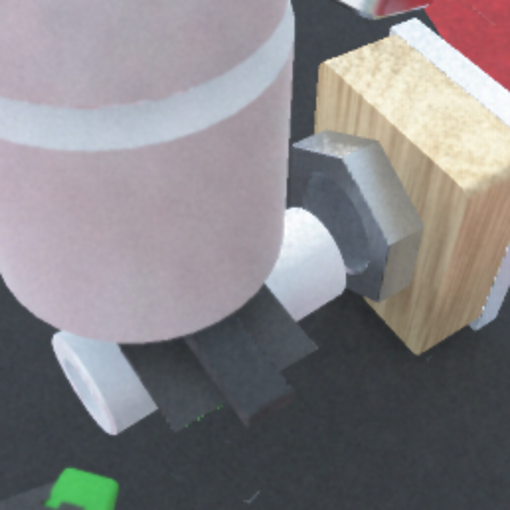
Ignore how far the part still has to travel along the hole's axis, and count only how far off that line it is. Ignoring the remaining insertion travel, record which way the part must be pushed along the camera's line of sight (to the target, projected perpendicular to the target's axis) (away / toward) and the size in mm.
Away, 3.8 mm
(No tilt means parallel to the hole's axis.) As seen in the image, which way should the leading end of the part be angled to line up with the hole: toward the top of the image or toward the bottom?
bottom
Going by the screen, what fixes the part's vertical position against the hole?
Bring it higher
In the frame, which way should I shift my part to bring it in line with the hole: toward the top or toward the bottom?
top
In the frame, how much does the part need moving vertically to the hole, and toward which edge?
4.9 mm, toward the top edge
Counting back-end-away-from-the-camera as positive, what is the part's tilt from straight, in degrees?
-4 degrees
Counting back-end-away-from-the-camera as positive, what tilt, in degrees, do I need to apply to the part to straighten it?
4 degrees
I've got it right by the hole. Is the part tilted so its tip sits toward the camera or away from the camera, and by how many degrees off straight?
Tip away from the camera, 4°
